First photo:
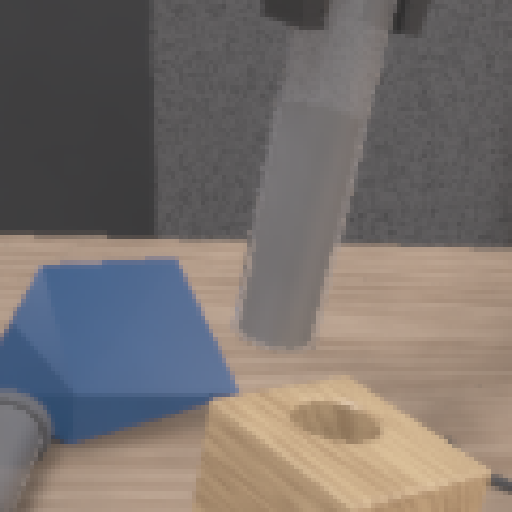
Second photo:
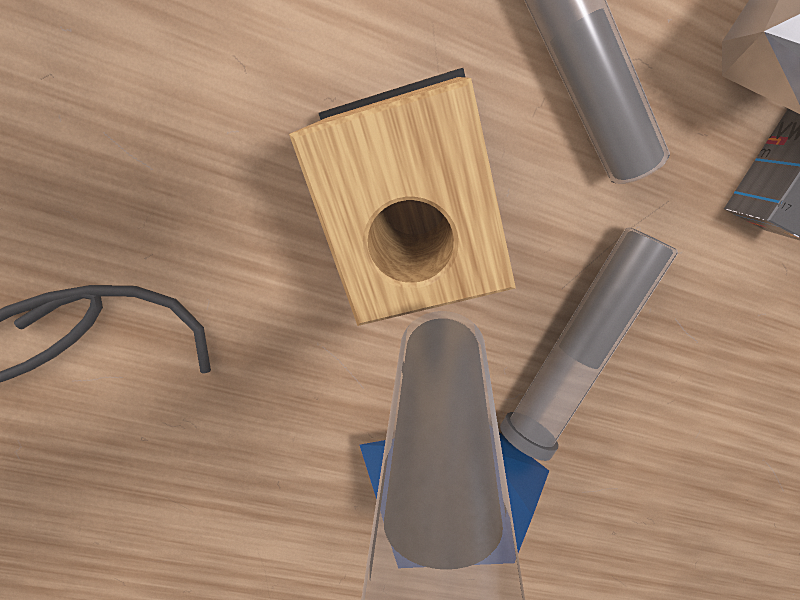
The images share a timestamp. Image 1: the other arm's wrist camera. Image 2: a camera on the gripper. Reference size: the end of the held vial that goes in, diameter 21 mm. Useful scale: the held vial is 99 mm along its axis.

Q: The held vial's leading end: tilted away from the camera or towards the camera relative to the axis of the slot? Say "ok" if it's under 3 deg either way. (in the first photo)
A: ok

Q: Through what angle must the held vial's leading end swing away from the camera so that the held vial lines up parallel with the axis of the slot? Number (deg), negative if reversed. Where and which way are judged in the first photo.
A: 1

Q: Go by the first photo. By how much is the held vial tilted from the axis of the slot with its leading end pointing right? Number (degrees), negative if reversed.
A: -1

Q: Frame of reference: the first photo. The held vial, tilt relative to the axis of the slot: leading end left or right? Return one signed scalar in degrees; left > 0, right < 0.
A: 1

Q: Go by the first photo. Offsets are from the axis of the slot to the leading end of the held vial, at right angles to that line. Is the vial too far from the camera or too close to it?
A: Too far from the camera, by 16.9 mm.

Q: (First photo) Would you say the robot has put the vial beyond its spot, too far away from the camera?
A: Yes
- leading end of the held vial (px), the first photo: (273, 337)
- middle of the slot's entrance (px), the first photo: (336, 418)
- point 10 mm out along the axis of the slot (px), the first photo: (344, 380)
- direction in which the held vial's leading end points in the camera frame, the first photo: [-0.22, 0.87, 0.45]
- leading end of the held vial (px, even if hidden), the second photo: (442, 347)
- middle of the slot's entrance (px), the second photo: (410, 244)
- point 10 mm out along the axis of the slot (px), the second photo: (409, 257)
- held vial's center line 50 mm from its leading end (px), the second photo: (442, 503)
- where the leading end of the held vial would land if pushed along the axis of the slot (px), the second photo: (441, 328)
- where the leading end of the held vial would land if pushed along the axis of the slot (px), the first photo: (266, 374)
